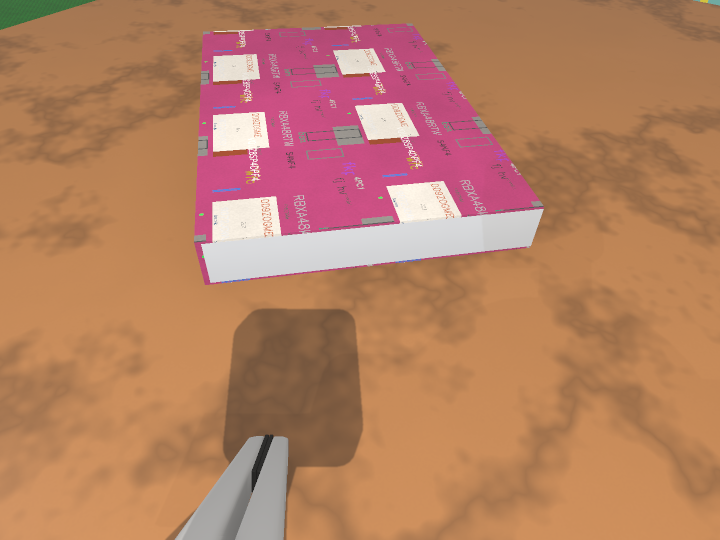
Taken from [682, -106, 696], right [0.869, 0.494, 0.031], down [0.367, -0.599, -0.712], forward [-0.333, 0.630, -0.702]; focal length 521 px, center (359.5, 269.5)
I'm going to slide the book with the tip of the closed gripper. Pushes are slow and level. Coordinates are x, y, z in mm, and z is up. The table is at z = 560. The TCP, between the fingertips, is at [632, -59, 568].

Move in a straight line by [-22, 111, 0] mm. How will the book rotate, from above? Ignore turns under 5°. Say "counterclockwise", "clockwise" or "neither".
counterclockwise

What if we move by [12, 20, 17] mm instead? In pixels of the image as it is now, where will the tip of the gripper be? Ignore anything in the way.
[350, 370]

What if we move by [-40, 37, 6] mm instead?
[236, 284]

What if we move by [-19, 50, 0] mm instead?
[314, 295]
